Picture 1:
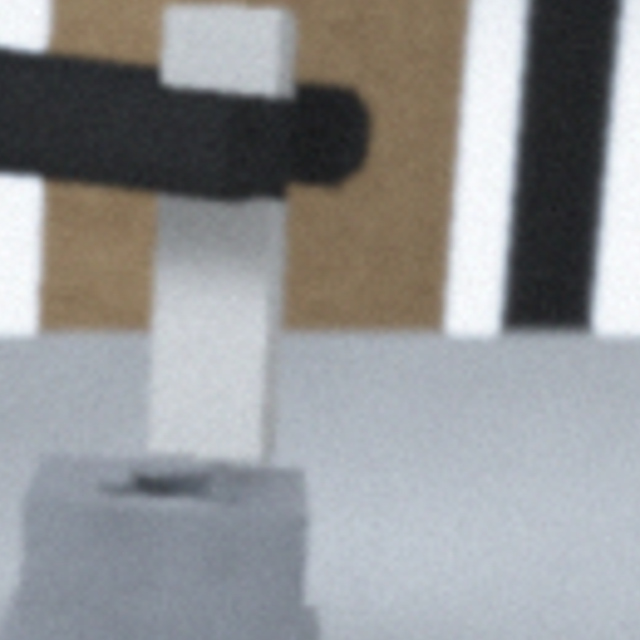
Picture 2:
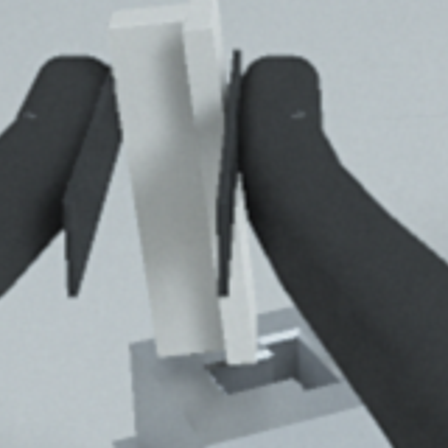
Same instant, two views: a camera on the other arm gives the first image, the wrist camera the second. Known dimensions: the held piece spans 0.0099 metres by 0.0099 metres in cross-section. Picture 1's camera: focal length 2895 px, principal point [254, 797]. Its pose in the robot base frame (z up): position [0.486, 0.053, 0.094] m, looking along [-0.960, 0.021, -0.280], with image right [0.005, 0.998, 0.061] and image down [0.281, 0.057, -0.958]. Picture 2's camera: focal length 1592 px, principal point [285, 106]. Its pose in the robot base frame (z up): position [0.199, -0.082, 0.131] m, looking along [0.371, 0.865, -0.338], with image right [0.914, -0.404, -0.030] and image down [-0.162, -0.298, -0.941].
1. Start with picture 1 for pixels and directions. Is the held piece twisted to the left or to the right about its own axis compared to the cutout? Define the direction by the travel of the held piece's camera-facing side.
left
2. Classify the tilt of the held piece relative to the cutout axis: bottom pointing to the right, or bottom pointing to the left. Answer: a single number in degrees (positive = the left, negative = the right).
-0.9
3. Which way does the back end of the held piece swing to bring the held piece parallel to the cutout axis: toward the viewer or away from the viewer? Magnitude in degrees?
5.0 degrees toward
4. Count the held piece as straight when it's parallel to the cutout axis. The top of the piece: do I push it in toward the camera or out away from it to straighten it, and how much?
In toward the camera, 5.0 degrees
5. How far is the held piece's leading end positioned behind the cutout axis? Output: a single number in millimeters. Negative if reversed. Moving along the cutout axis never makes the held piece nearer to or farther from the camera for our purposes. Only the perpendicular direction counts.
4.7
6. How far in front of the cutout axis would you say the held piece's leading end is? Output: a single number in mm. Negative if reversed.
-4.7
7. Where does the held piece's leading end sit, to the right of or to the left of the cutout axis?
right
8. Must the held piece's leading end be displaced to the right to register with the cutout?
no
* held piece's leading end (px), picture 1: [227, 456]
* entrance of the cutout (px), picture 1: [169, 483]
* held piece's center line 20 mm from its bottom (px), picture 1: [238, 210]
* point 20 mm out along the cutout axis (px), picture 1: [183, 234]
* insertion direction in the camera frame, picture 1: [-0.06, 0.96, 0.28]
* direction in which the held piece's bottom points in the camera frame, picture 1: [-0.04, 0.98, 0.19]
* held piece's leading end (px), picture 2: [208, 342]
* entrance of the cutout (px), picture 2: [269, 366]
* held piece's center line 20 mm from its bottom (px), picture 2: [182, 164]
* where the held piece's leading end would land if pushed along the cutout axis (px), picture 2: [208, 357]
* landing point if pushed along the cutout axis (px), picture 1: [226, 476]
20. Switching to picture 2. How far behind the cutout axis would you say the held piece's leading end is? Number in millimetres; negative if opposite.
2.6
